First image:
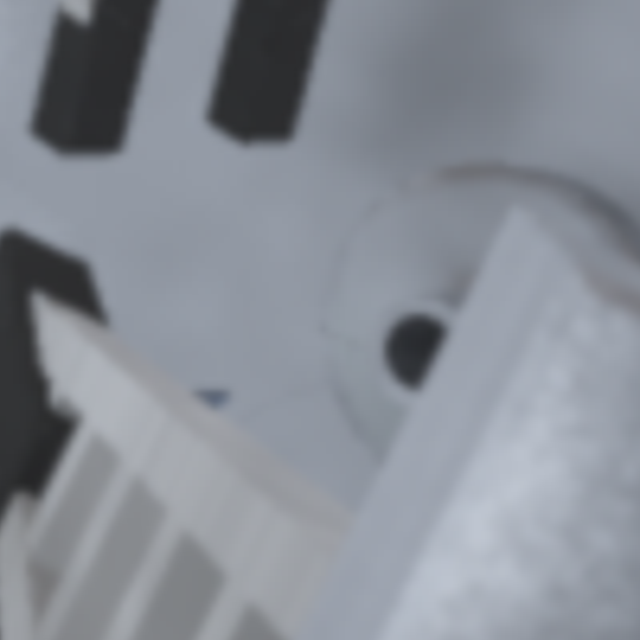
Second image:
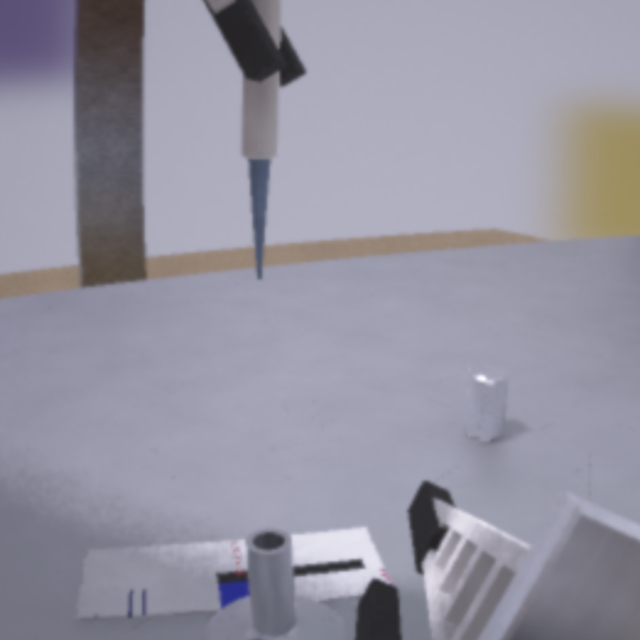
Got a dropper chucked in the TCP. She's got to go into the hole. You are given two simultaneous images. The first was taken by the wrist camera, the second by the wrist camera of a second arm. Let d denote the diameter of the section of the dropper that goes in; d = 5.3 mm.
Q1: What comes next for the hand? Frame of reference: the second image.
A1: It's lined up and straight, so guide it straight in.
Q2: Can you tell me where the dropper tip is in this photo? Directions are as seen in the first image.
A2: (225, 396)
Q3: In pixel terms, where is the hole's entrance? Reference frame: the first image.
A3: (421, 352)
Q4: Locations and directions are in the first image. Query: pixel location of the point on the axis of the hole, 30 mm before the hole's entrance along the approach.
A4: (352, 368)
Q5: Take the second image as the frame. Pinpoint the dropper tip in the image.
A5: (259, 279)
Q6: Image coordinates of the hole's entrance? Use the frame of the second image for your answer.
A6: (268, 541)
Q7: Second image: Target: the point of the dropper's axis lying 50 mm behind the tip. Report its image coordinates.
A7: (261, 65)
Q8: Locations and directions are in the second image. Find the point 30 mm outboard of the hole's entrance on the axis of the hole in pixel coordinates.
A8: (264, 442)
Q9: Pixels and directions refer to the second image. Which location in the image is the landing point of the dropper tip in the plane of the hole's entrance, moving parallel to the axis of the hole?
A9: (268, 541)
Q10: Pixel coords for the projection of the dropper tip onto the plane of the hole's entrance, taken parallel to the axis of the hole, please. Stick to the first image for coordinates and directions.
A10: (421, 352)
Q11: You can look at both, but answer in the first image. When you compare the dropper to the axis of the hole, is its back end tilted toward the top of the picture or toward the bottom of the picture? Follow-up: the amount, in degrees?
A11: Hard to tell from this view: somewhere between 10 degrees up and 26 degrees down. I'd look again from closer, or from another side.
